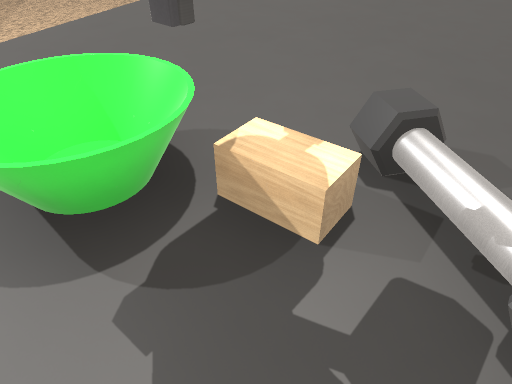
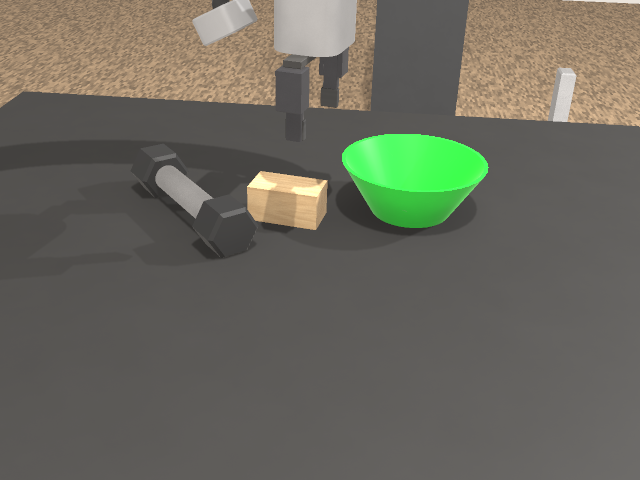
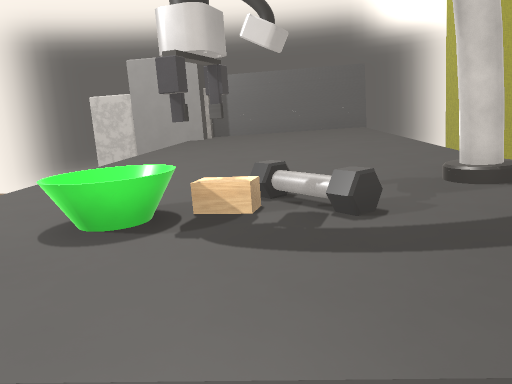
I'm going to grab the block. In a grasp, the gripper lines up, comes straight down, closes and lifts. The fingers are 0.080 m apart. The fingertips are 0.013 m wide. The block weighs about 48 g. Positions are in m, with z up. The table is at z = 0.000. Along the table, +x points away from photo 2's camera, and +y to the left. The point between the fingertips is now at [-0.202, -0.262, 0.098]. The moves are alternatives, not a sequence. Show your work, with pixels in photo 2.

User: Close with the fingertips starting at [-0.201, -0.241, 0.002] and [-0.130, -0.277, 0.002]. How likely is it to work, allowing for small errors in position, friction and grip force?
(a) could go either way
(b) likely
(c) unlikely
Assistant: Open fingertips: [288, 218] and [326, 186]
Their height above the table: 0.002 m
Way in: a finger hits the block at [292, 193].
Answer: c

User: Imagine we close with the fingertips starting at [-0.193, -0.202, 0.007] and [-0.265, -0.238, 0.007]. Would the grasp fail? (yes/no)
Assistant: Open fingertips: [247, 210] and [282, 249]
Their height above the table: 0.007 m
Way in: a finger hits the block at [254, 182].
Answer: yes

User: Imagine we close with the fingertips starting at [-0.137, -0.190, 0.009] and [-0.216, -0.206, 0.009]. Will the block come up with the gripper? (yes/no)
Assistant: Open fingertips: [240, 181] and [250, 219]
Their height above the table: 0.009 m
Way in: clear.
The fingers overlap it by 0.025 m from their tips.
They only catch its edge, so the first finger pushes it aside.
Answer: no

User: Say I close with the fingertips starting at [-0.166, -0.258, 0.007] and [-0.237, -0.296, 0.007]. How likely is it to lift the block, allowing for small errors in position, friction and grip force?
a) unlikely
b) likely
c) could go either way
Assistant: Open fingertips: [308, 198] and [350, 234]
Their height above the table: 0.007 m
Way in: clear.
The fingers overlap it by 0.027 m from their tips.
They meet a corner or a slope.
That's too steep for friction to hold.
Answer: a

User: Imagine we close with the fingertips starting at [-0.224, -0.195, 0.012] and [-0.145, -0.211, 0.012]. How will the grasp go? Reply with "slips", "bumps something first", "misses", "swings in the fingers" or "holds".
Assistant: Open fingertips: [236, 220] and [260, 183]
Their height above the table: 0.012 m
Way in: a finger hits the dumbbell at [231, 197].
Answer: bumps something first

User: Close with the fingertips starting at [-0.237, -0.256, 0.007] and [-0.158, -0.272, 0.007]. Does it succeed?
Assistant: Open fingertips: [304, 233] and [322, 194]
Their height above the table: 0.007 m
Way in: clear.
The fingers overlap it by 0.026 m from their tips.
Width at the pads: 0.037 m
Once gripped, the pads press on it head-on.
Weight: about 48 g
Center of mass: [287, 199], 0.026 m horizontally from the middle of where it's gripped
The pads can hold that.
Answer: Yes.
